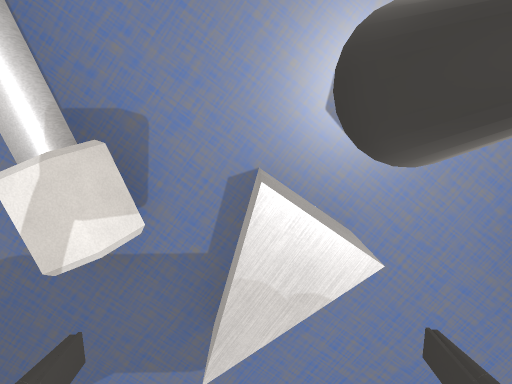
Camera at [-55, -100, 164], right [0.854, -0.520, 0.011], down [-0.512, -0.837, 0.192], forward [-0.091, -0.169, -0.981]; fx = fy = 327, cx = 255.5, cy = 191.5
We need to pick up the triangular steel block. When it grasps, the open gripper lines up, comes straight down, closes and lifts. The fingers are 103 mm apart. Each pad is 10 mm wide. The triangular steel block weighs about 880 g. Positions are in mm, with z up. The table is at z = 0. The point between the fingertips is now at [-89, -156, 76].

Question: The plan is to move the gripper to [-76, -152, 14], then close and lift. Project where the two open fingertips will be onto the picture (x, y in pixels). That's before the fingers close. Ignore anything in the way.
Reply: [163, 244] and [377, 242]

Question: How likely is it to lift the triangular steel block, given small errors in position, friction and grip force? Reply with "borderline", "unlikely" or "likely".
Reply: likely

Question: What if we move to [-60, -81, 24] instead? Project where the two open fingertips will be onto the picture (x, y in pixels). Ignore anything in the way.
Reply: [93, 93] and [344, 92]

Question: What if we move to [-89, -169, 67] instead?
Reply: [120, 360] and [427, 355]

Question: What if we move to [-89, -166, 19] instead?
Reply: [156, 284] and [371, 281]

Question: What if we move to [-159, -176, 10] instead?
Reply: [62, 356] and [257, 353]
